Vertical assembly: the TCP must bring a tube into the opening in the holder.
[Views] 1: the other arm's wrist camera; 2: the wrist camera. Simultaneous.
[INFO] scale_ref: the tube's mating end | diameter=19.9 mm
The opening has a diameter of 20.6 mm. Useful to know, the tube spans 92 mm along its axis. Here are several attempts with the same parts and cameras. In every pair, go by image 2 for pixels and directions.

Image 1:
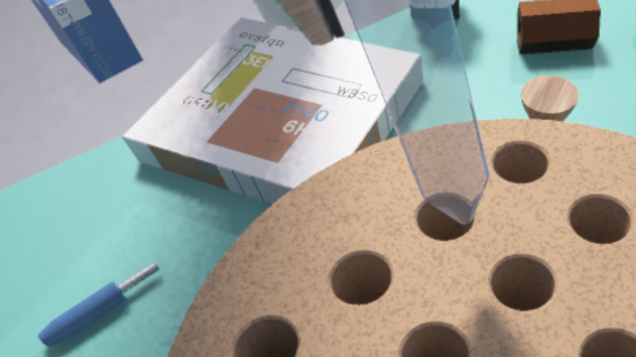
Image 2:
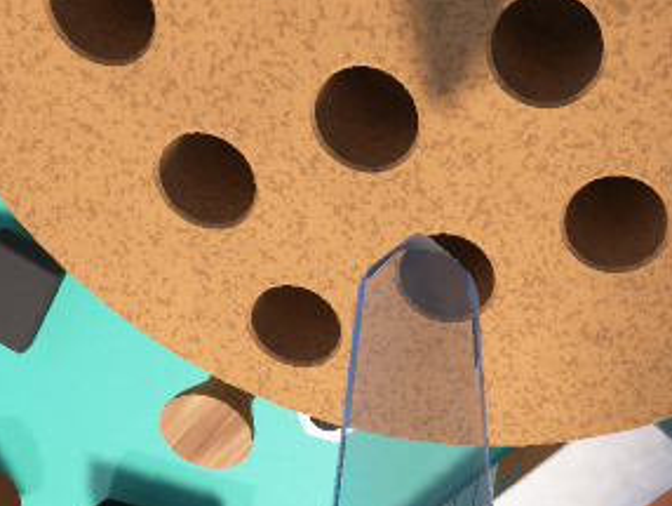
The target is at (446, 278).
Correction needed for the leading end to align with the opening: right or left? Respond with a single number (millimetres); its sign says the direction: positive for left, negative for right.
-7.1
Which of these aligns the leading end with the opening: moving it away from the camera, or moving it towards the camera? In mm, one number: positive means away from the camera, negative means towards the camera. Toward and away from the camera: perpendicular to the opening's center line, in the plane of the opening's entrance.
18.5
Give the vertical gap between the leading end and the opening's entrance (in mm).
21.9 mm

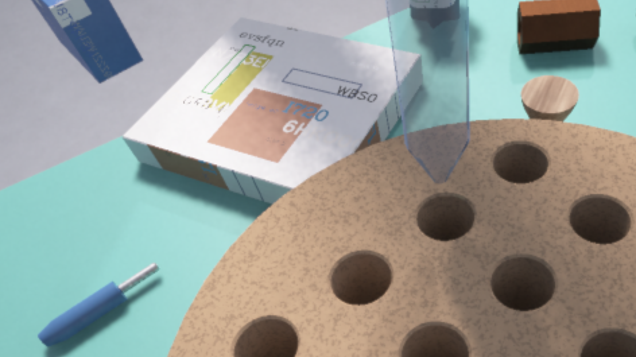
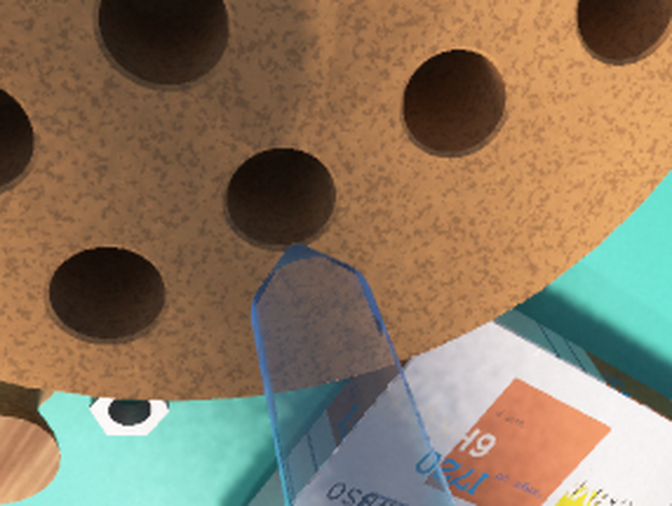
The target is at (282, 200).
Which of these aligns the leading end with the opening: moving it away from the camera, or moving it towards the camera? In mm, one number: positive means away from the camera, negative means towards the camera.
-2.8
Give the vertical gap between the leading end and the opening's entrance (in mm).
16.8 mm

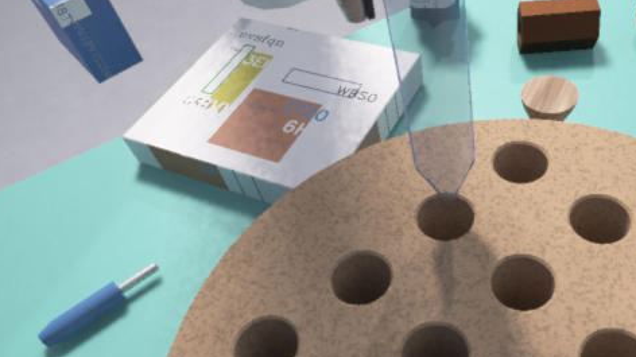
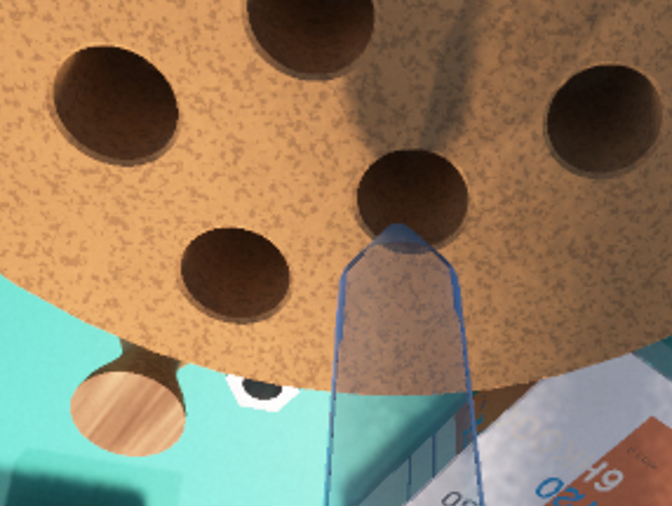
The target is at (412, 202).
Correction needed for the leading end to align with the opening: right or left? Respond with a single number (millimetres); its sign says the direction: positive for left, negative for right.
-2.4
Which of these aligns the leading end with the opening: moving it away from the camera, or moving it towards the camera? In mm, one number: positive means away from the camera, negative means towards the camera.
-2.9
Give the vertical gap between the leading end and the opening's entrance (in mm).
7.1 mm

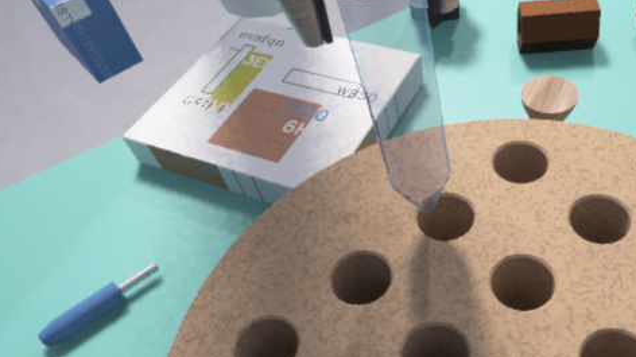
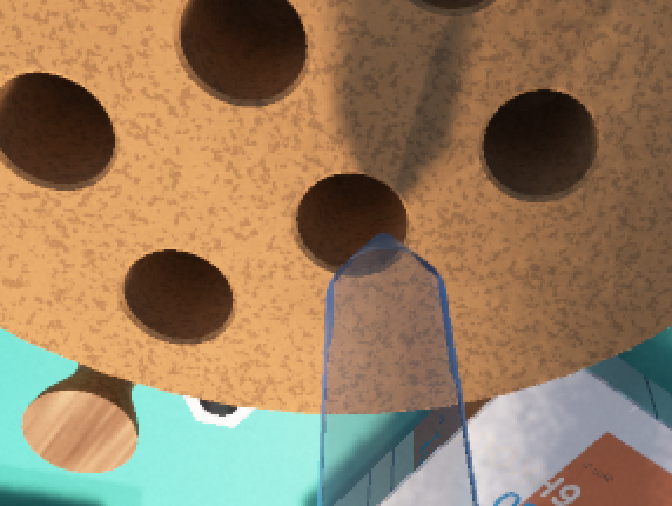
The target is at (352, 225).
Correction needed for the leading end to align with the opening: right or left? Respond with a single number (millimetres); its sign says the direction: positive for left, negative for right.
6.0
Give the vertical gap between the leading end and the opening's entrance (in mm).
6.3 mm

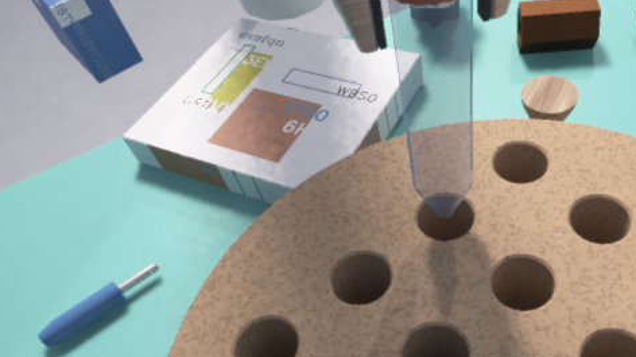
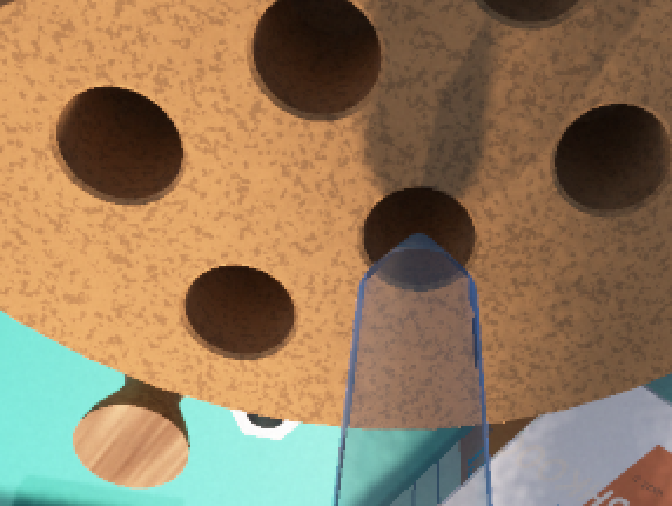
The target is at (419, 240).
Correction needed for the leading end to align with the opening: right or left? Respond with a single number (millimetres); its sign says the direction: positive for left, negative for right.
0.0
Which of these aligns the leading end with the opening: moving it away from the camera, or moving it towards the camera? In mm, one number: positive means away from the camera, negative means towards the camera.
0.0
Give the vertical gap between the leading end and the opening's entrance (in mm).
1.7 mm
